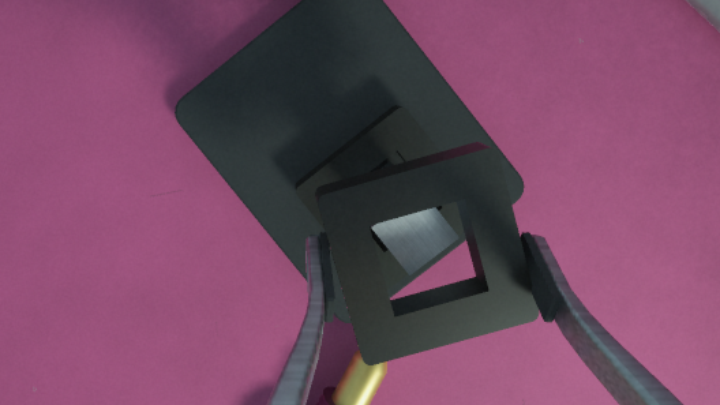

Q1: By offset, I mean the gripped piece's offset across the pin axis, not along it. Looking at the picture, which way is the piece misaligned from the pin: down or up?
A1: Down
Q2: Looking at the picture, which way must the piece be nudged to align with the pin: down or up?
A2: Up
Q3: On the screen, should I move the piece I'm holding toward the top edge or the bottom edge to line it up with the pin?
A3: top
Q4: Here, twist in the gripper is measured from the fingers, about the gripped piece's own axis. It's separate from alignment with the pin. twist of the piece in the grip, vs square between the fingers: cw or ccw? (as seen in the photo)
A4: ccw
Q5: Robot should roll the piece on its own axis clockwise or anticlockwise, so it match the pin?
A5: anticlockwise
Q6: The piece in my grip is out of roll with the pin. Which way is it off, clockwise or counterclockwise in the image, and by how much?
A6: Clockwise, by 23°.
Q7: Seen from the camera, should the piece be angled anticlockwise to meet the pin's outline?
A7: Yes
